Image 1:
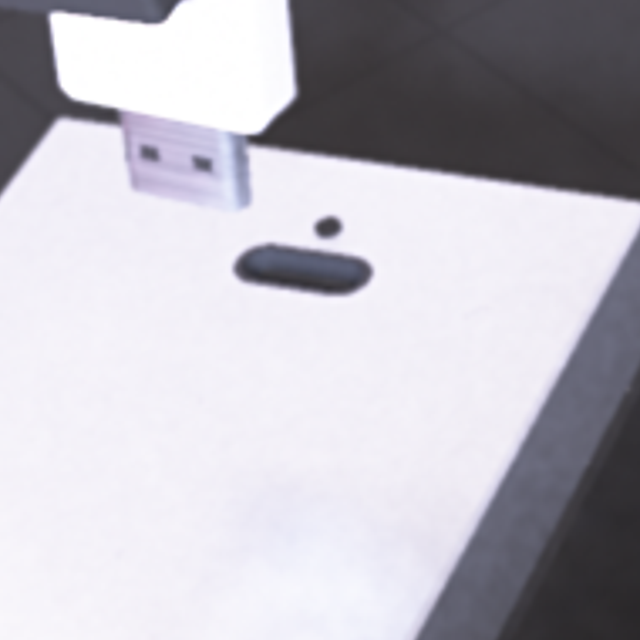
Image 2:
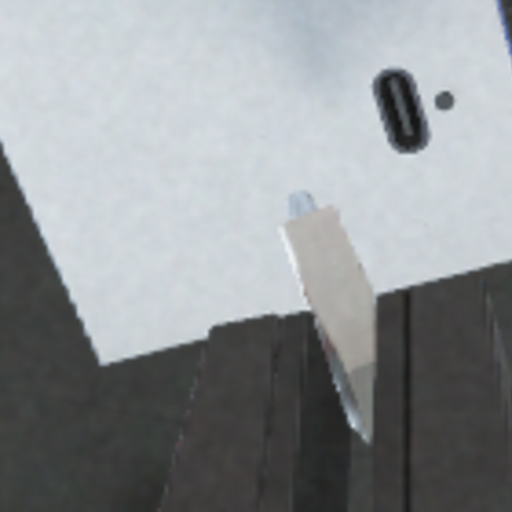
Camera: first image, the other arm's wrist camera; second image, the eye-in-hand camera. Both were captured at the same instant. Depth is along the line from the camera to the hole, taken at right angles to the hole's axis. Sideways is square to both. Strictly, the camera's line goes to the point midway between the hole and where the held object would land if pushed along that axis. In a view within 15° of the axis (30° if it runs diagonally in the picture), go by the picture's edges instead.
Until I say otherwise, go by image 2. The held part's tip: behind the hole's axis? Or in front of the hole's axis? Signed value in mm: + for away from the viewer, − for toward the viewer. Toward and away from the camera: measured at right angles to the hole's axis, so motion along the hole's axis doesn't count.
+2.3
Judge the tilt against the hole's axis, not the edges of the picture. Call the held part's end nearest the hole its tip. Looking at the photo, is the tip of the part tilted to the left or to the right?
To the left.
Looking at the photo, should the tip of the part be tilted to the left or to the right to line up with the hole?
To the right.
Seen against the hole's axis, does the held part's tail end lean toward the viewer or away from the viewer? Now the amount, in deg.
away, 1°
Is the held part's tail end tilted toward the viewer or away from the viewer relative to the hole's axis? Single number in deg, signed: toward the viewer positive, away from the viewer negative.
-1
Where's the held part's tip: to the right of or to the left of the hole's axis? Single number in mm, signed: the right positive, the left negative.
-9.6
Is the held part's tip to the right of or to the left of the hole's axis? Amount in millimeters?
left, 9.6 mm
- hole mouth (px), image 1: (303, 270)
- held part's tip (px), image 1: (191, 195)
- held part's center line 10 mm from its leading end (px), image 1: (174, 53)
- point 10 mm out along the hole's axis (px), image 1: (269, 156)
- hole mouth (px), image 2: (401, 111)
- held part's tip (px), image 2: (307, 225)
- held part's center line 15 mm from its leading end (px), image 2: (348, 327)
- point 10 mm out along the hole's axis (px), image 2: (408, 166)
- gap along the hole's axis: 14.8 mm
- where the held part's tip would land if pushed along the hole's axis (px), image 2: (305, 139)
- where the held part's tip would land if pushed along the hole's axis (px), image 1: (246, 366)
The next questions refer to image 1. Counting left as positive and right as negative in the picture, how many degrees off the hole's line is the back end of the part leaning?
-9°
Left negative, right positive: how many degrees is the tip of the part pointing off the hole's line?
-9°
